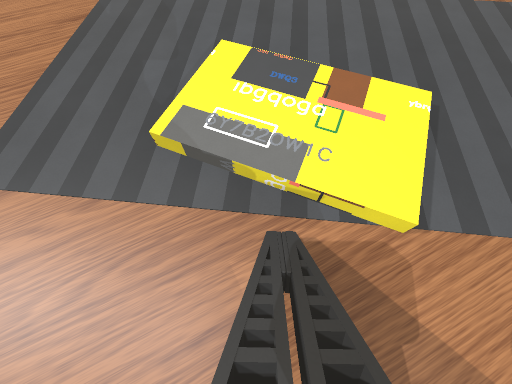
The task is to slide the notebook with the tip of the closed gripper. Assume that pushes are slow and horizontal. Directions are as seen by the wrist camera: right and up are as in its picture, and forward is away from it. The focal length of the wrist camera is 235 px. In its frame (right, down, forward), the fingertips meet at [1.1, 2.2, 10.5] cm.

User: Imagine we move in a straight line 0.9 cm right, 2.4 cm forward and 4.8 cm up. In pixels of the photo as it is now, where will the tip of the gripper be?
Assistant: [291, 144]

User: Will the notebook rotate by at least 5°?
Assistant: No.
